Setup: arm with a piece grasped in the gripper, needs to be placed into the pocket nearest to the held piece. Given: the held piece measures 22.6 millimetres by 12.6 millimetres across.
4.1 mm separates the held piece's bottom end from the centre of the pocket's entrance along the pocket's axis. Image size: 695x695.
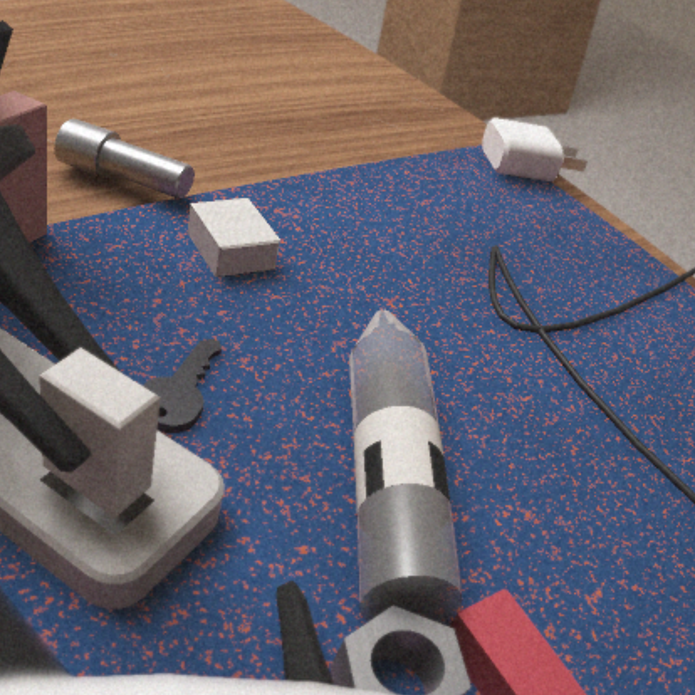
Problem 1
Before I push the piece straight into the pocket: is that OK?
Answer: Yes. It's lined up and straight, so guide it straight in.
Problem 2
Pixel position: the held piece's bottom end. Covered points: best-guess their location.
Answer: (96, 478)
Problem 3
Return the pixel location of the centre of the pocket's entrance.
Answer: (96, 490)
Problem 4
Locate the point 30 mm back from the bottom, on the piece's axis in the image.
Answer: (99, 384)
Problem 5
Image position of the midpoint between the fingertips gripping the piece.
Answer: (109, 440)
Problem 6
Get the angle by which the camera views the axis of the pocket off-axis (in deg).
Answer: 40 degrees
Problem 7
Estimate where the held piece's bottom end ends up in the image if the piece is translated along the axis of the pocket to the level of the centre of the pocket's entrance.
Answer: (96, 489)
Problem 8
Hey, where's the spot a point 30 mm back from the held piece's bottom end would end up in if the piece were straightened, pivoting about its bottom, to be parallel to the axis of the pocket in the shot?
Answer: (99, 384)
